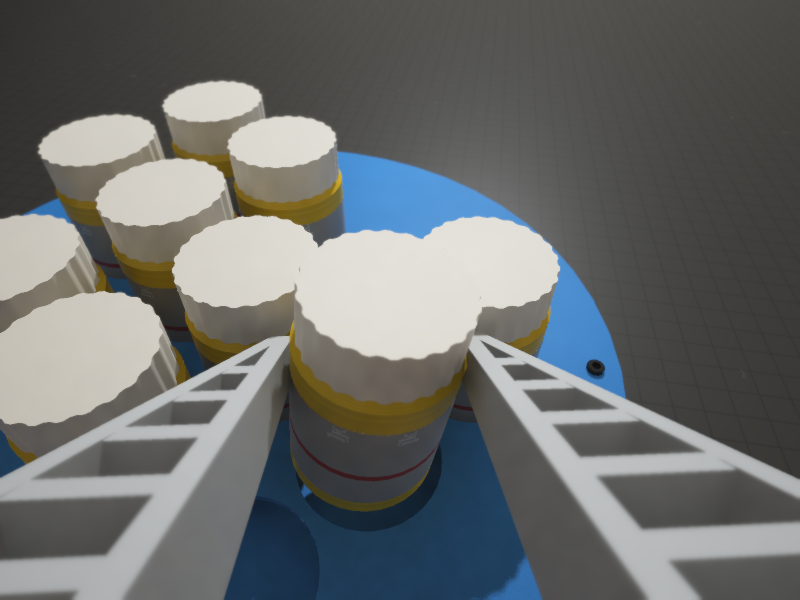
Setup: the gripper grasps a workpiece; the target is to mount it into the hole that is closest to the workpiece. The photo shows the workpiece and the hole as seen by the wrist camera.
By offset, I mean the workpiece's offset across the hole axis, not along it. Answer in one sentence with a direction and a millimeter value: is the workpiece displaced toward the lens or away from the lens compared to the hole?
It is displaced 1 mm away from the lens.
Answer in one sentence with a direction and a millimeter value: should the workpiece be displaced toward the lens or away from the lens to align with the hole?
It should be displaced 1 mm toward the lens.
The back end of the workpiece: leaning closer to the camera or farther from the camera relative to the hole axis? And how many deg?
0.0 degrees
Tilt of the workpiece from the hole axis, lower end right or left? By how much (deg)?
7.3 degrees left
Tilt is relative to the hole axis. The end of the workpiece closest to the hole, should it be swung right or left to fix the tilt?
It should be swung right.
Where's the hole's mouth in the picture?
(369, 457)
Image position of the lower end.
(362, 445)
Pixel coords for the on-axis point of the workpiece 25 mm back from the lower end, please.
(372, 385)
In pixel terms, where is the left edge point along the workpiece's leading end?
(298, 446)
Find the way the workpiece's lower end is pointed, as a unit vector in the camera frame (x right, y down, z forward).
[-0.14, 0.71, 0.69]
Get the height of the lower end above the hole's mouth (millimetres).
4
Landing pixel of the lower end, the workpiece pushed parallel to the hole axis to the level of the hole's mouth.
(362, 453)
